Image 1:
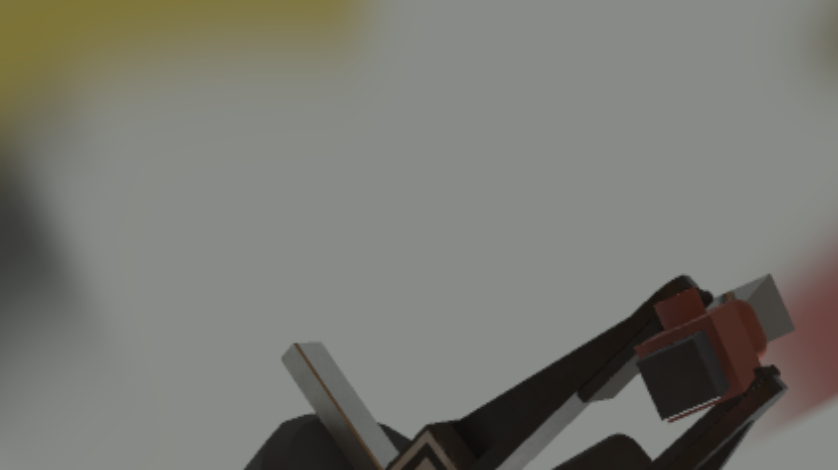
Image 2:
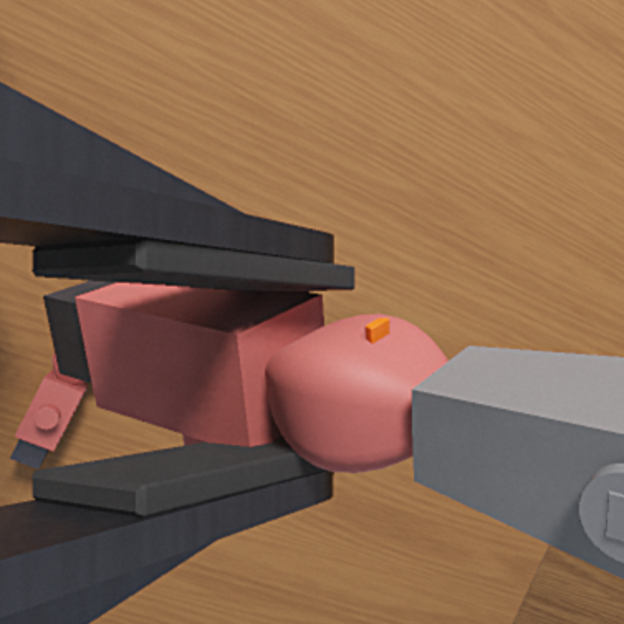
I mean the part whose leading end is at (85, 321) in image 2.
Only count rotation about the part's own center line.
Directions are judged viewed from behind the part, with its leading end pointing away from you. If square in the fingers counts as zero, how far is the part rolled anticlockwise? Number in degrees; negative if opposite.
+20
